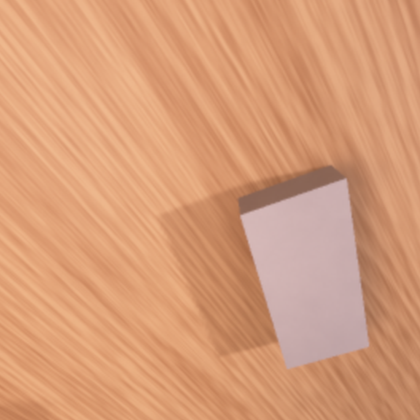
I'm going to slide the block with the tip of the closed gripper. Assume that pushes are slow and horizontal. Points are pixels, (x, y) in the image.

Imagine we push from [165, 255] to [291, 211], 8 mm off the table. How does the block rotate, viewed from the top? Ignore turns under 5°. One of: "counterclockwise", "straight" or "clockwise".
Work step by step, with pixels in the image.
In the image, it goes mostly right.
The center of mass is at [307, 276].
The push's line passes above the center of mass.
Pushing right, above the center of mass, turns it clockwise.
Answer: clockwise
